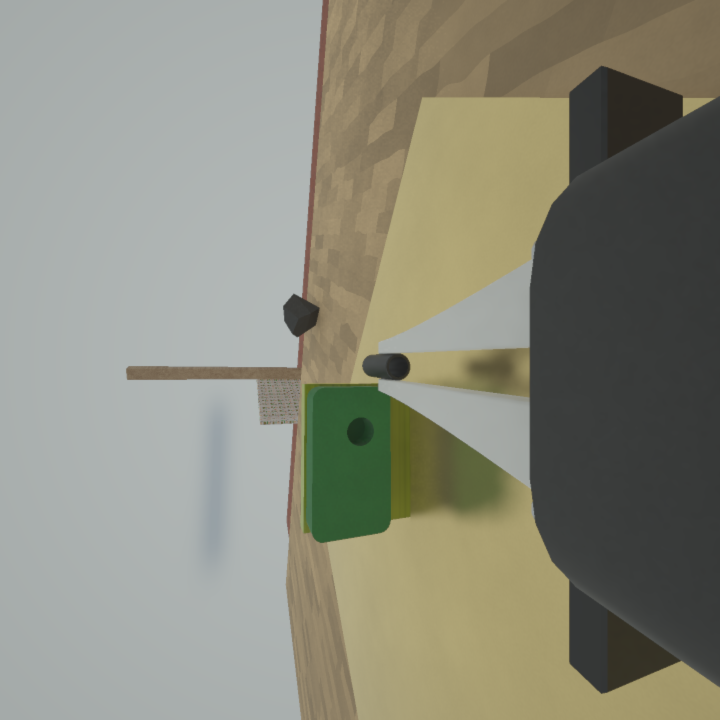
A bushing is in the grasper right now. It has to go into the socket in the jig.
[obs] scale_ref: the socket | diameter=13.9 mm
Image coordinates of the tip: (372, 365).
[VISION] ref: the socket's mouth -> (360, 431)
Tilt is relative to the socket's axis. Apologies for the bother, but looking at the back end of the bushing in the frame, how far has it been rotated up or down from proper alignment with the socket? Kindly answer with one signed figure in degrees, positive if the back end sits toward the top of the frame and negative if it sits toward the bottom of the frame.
-3°
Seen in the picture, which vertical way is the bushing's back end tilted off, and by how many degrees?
Down, 3°
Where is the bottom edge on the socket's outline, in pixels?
(358, 445)
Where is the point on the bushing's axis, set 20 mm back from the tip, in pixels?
(388, 366)
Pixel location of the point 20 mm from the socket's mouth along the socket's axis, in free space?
(376, 438)
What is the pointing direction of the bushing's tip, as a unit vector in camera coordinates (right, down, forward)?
[-0.31, 0.00, 0.95]
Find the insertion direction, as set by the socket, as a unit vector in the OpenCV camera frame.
[-0.33, 0.04, 0.94]
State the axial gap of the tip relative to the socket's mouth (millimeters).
2
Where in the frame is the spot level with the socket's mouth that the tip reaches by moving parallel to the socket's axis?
(371, 365)
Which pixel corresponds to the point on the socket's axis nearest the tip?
(361, 432)
